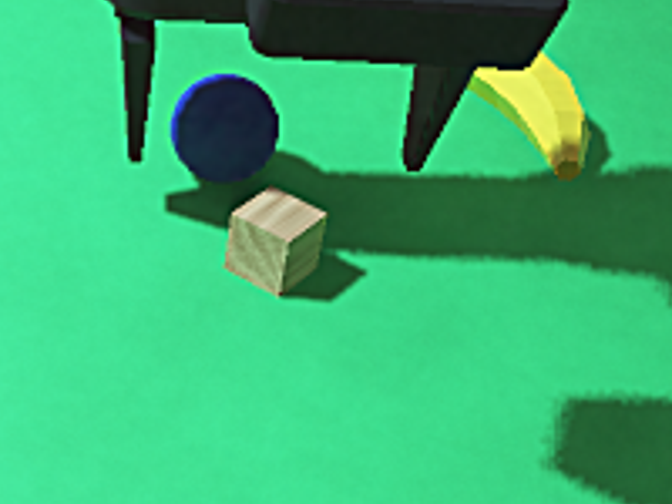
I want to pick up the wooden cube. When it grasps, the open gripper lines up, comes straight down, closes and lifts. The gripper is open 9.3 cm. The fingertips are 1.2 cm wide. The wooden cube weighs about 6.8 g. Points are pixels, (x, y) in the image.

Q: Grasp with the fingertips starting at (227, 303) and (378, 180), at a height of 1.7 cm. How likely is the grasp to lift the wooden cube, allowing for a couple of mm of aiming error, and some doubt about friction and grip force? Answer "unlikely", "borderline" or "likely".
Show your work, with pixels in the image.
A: Way in: clear.
The fingers overlap it by 0.6 cm from their tips.
Width at the pads: 2.1 cm
Once gripped, the pads press on it head-on.
Weight: about 6.8 g
Center of mass: (274, 241), 0.9 cm horizontally from the middle of where it's gripped
The pads can hold that.
Answer: likely
